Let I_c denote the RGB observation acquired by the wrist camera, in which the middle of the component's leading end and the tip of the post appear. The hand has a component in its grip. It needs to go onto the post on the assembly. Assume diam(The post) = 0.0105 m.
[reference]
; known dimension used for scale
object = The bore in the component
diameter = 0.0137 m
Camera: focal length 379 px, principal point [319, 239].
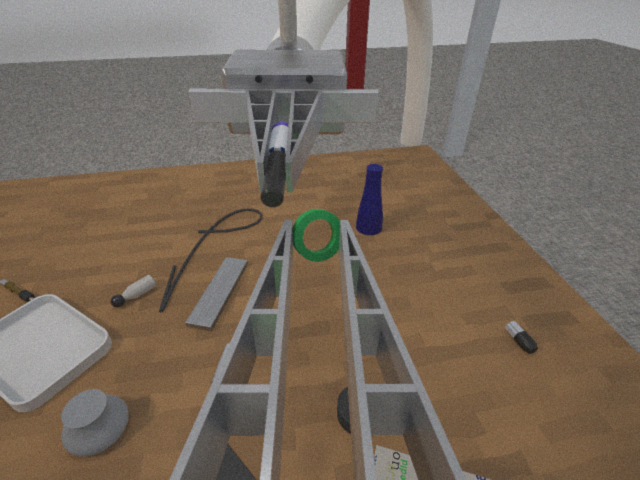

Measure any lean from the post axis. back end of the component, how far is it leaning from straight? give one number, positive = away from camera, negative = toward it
-27°

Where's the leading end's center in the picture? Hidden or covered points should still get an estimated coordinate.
[315, 234]

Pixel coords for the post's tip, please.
[271, 199]

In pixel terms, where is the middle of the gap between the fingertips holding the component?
[316, 236]

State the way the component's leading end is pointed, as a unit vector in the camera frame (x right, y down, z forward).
[-0.34, -0.21, 0.92]

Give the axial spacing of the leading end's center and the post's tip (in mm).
25 mm

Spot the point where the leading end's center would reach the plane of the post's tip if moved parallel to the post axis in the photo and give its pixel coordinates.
[315, 200]

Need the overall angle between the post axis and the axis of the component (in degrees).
32°
